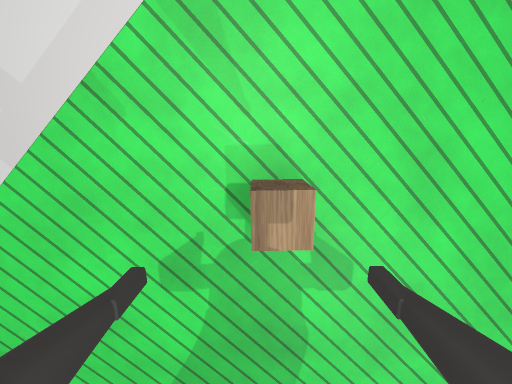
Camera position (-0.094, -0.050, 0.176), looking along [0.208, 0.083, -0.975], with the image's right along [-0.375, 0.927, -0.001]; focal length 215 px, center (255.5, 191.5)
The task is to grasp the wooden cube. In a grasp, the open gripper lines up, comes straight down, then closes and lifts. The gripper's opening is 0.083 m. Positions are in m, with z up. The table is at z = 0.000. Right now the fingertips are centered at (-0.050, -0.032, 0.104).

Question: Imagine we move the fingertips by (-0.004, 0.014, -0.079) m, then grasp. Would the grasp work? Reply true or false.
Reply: true

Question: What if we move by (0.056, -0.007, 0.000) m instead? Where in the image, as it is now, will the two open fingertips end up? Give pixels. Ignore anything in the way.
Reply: (97, 375) and (290, 375)

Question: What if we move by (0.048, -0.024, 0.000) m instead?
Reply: (59, 350) and (259, 349)

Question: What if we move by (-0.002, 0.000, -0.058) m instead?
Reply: (192, 218) and (322, 217)

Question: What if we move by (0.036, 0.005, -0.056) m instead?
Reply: (181, 270) and (305, 270)
